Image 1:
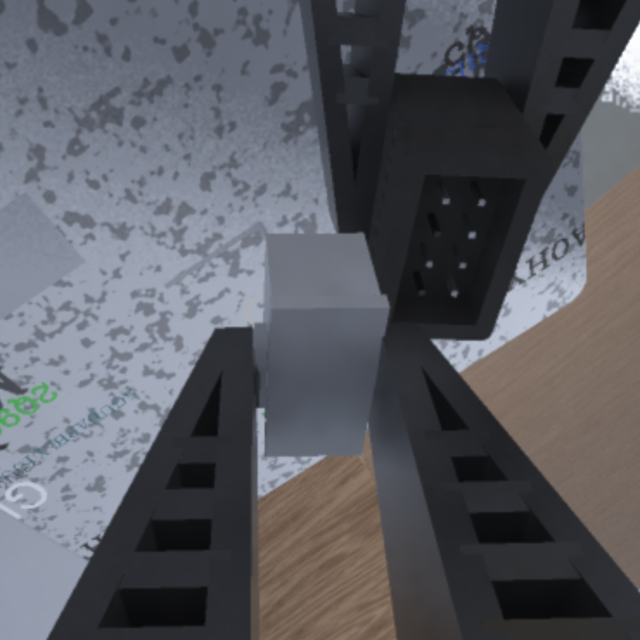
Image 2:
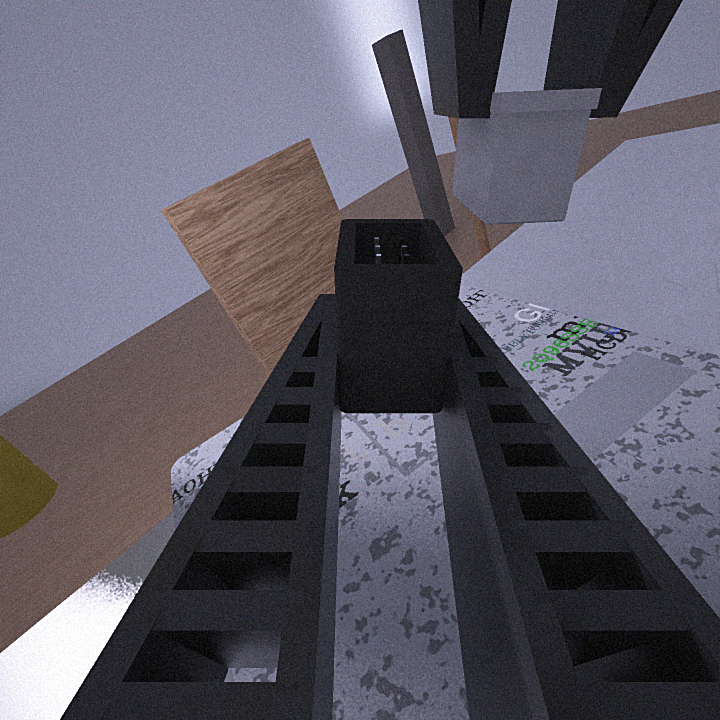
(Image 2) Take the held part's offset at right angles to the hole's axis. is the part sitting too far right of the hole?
yes
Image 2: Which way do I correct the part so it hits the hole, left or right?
left
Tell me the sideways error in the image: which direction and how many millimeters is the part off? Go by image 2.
Right, 15.7 mm
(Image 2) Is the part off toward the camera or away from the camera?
away from the camera
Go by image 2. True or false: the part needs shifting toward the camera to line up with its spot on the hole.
True
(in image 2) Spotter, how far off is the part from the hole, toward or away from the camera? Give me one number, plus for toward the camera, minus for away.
-8.7 mm
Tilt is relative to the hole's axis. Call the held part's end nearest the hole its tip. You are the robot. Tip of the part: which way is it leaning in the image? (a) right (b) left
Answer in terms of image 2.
a
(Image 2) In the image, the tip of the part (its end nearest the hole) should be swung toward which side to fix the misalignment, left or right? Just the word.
left
